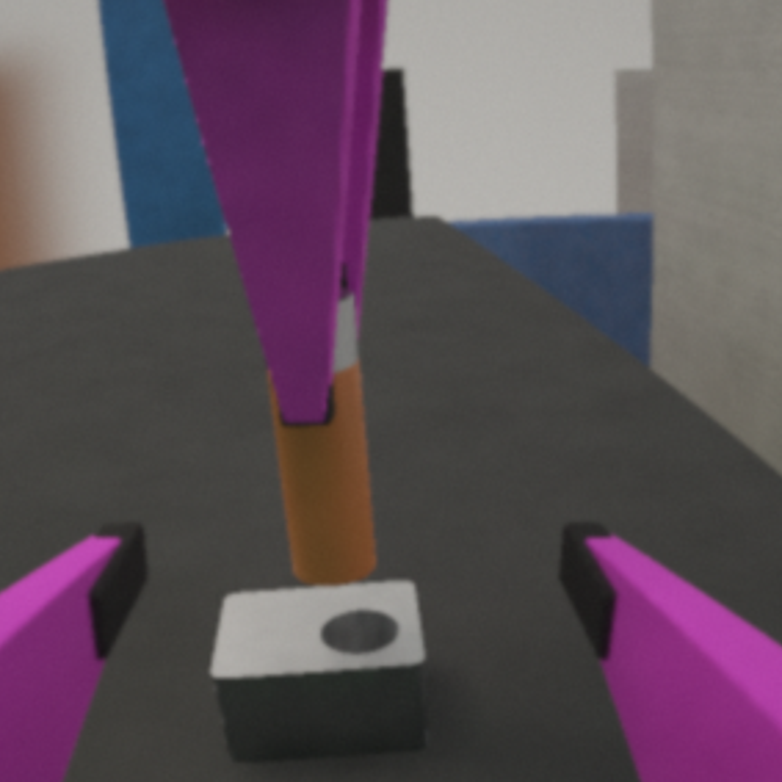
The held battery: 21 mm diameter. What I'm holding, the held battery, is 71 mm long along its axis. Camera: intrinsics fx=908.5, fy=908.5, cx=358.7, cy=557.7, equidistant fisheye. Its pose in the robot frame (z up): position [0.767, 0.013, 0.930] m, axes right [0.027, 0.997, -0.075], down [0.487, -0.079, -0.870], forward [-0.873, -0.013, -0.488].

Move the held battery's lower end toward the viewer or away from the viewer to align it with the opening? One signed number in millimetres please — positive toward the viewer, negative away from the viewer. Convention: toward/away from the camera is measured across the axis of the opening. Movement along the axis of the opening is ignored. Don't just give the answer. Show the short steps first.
Tip at [334, 565], opening at [359, 631]
Gap along the axis ≈ 21.6 mm
Pushed straight in, it lands at [341, 636]
Its miss has a component of 3.1 px toward the viewer
Scale that way ≈ 2.08 px/mm
Offset = 3.1 / 2.08 = 1.5 mm
So: -1.5
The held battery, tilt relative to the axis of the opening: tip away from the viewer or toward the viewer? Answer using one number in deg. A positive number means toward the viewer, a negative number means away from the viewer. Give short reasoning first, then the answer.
If it were straight, the held battery would be seen about 60° from end-on
It's seen about 59° from end-on
Its top leans 60 - 59 = 1° toward the viewer, so its tip points away from the viewer
So: -1
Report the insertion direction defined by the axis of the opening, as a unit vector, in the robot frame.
[0.00, 0.00, -1.00]
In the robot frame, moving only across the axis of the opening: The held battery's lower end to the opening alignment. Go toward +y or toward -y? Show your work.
Move to the right ≈ 4.9 mm, along [-0.03, 1.00, 0.00]
Move away from the viewer ≈ 1.5 mm, along [-1.00, -0.03, 0.00]
y: 4.9 × 1.0 + 1.5 × -0.03 = 4.9 mm
So: +y
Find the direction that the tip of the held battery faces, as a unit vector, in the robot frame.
[-0.03, 0.01, -1.00]
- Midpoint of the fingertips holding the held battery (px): [322, 399]
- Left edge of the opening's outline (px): [320, 634]
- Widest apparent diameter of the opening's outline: 79 px
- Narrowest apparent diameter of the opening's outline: 44 px
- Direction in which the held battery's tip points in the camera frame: [0.08, 0.86, 0.51]
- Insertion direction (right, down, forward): [0.07, 0.87, 0.49]
